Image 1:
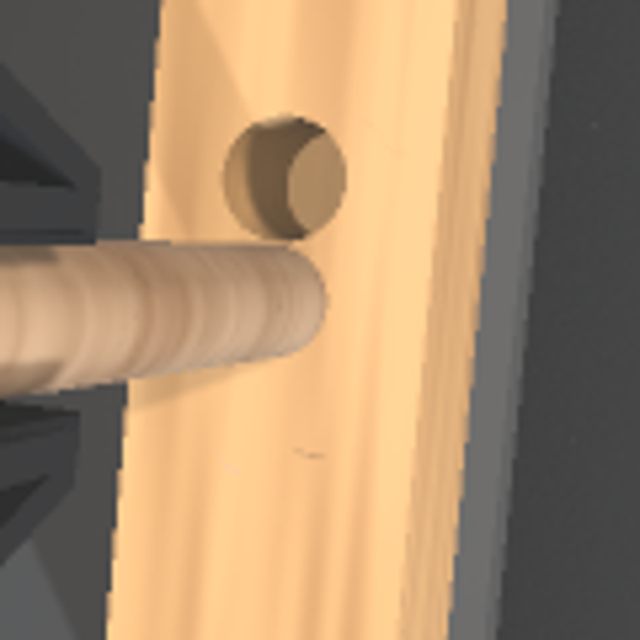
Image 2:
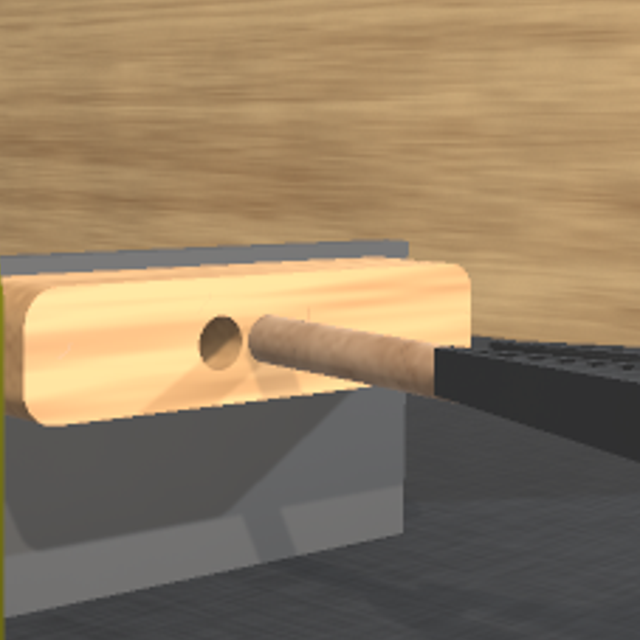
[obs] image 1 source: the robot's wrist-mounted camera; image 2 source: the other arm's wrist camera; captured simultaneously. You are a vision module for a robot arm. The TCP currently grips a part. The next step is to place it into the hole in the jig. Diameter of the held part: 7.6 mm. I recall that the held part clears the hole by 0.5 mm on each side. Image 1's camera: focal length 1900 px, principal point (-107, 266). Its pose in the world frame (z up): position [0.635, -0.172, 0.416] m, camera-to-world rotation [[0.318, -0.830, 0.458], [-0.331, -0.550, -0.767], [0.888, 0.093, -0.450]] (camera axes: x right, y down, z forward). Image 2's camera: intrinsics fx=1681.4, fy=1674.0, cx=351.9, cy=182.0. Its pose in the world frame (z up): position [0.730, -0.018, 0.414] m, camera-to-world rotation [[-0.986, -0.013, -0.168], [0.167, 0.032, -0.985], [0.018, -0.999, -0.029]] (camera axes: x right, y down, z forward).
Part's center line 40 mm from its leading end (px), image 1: (21, 316)
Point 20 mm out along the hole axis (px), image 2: (307, 357)
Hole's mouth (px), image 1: (283, 179)
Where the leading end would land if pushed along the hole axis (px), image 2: (261, 337)
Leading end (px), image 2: (266, 338)
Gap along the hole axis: 0.0013 m
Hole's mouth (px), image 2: (220, 343)
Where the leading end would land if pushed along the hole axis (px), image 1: (276, 300)
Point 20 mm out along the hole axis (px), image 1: (189, 166)

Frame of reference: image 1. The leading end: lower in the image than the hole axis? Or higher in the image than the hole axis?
Lower

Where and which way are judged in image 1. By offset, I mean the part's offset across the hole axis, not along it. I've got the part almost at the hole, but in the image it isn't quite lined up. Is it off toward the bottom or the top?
bottom
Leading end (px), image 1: (270, 300)
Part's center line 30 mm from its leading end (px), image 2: (402, 364)

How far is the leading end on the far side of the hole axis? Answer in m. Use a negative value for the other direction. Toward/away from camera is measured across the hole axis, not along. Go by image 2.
0.0079

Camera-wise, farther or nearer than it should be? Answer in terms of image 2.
Farther
